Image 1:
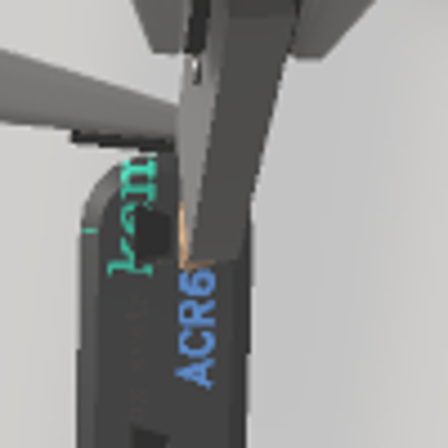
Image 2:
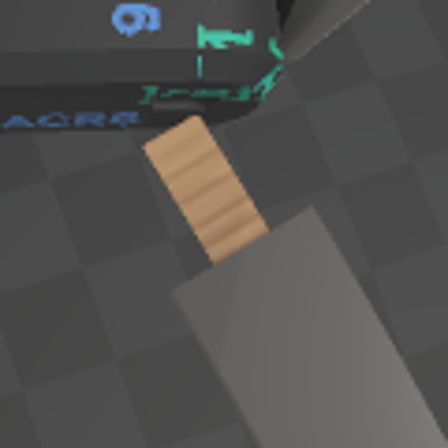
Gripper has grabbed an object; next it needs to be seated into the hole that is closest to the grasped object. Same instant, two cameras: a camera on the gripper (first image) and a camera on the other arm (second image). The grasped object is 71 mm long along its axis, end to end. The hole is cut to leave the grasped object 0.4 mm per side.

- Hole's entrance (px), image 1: (155, 237)

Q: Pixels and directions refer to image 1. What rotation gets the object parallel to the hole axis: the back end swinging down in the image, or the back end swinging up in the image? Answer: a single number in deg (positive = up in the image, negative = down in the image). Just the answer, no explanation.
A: -28

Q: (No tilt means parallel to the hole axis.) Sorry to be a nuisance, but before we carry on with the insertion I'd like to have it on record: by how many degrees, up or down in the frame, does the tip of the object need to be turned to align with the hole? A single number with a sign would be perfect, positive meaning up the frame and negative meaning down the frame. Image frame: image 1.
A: +28°

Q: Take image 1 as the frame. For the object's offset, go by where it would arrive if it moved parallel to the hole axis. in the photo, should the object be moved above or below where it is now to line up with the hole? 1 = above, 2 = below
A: 1

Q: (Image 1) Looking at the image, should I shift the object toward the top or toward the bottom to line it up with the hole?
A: Shift it toward the top of the image.
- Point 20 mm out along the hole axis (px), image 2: (197, 326)
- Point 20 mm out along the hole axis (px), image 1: (157, 246)
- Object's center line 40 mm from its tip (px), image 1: (232, 39)
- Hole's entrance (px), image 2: (183, 102)
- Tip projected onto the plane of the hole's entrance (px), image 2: (167, 116)
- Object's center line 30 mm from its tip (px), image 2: (334, 414)
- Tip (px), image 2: (168, 133)
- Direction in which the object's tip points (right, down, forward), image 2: [-0.50, -0.86, 0.11]
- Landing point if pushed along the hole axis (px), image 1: (196, 246)

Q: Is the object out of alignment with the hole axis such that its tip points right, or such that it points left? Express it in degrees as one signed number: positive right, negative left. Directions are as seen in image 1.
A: -2

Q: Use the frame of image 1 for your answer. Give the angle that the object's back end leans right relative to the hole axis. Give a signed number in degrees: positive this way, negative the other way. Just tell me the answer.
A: 2
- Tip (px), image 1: (196, 247)
